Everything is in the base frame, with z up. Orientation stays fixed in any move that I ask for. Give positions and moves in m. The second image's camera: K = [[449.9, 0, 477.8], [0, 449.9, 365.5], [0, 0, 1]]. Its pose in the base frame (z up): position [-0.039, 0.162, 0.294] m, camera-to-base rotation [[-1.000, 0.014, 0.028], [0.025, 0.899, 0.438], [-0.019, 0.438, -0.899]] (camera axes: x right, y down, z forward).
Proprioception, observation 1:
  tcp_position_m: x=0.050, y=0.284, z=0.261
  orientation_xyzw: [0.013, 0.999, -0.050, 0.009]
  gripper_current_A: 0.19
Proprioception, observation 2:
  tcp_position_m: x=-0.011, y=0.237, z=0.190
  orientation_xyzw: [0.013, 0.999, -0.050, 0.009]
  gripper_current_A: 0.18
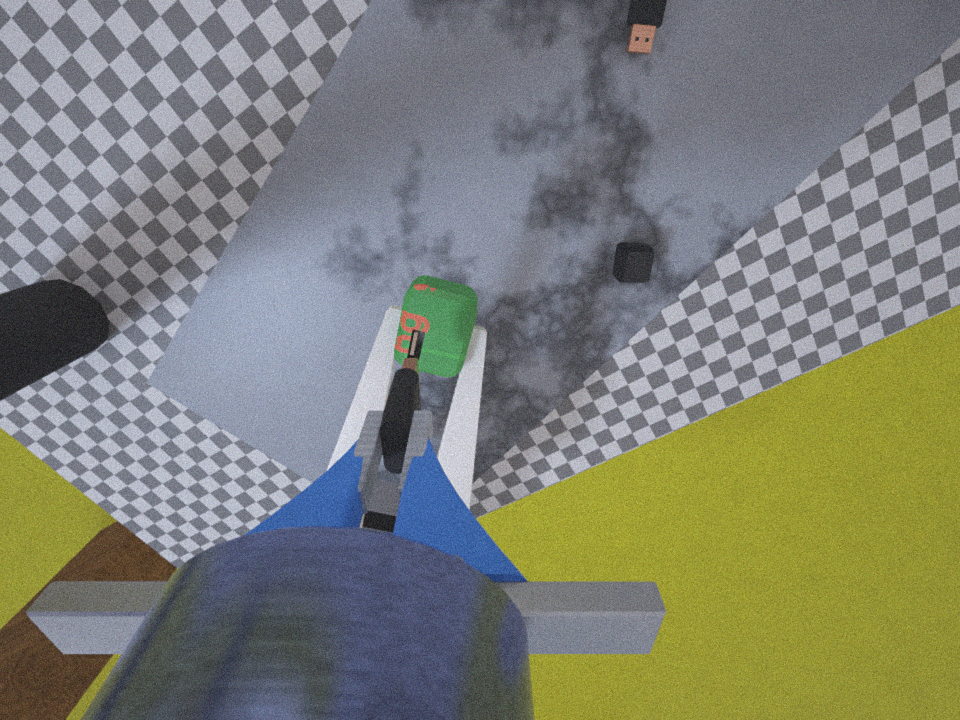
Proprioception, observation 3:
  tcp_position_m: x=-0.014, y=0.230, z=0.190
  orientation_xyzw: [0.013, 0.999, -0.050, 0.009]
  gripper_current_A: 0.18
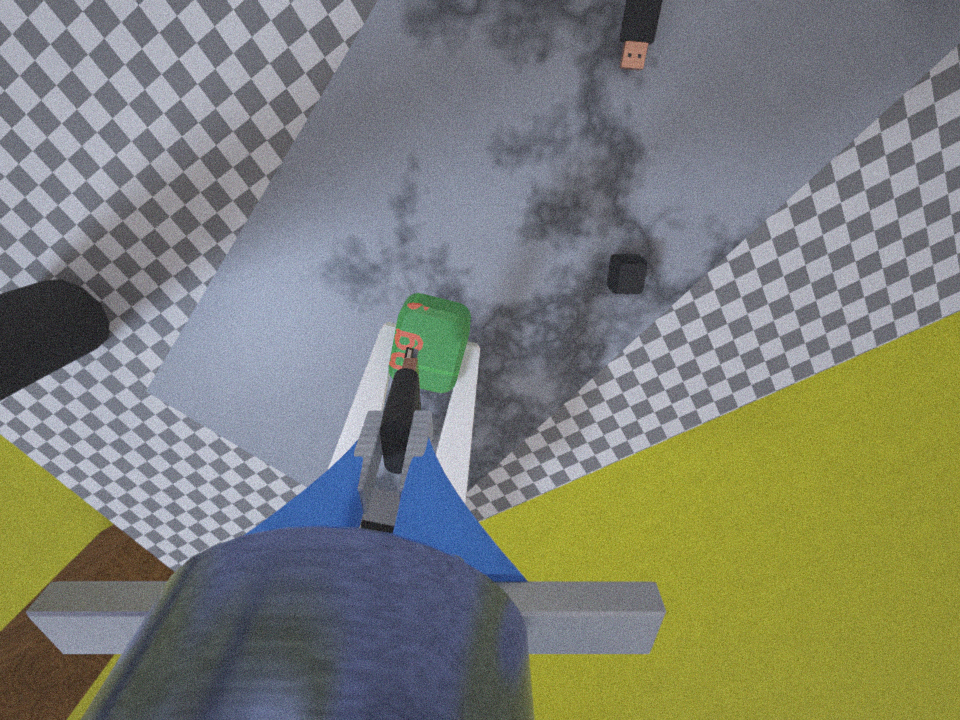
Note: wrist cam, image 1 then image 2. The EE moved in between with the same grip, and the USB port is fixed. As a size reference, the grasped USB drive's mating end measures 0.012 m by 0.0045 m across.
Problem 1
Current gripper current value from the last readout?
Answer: 0.18 A
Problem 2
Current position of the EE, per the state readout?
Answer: x=-0.014, y=0.230, z=0.190
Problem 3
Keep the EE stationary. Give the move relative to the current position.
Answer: x=0.000, y=0.000, z=0.000
